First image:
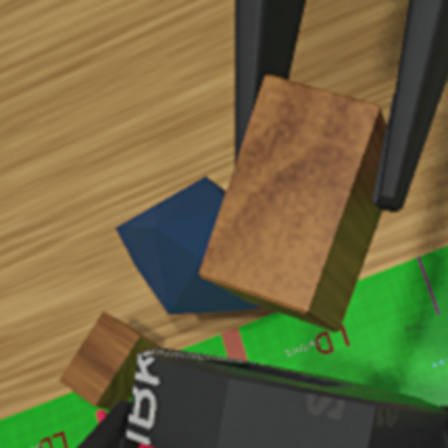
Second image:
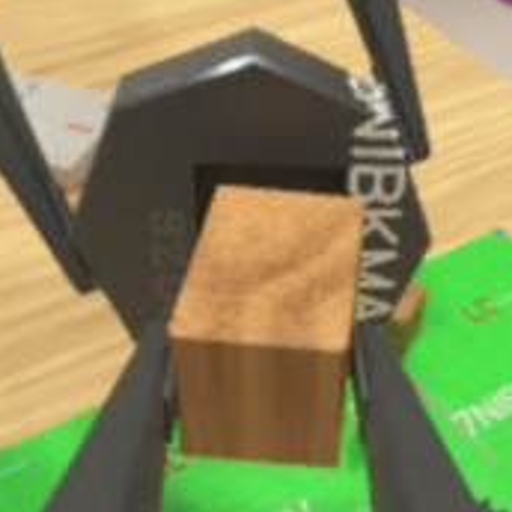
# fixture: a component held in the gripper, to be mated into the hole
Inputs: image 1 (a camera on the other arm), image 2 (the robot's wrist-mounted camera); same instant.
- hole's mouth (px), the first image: (282, 373)
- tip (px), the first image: (272, 306)
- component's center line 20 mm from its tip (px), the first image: (304, 216)
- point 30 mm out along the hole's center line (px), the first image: (307, 235)
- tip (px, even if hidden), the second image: (291, 252)
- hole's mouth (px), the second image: (271, 234)
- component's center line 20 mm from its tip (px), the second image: (276, 320)
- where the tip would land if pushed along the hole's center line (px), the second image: (290, 217)
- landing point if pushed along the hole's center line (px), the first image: (261, 370)
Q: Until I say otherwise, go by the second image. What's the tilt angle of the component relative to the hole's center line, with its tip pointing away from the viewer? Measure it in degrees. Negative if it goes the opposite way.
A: -5
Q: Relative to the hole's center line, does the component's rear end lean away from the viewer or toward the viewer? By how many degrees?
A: 5 degrees away
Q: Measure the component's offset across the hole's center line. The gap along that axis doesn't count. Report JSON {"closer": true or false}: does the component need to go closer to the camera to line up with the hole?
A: {"closer": false}
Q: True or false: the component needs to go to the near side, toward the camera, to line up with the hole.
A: False
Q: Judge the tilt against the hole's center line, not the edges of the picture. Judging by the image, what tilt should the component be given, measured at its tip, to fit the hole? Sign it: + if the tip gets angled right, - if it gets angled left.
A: -8°
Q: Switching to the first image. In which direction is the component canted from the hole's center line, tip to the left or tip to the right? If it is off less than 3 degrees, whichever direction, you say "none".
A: left
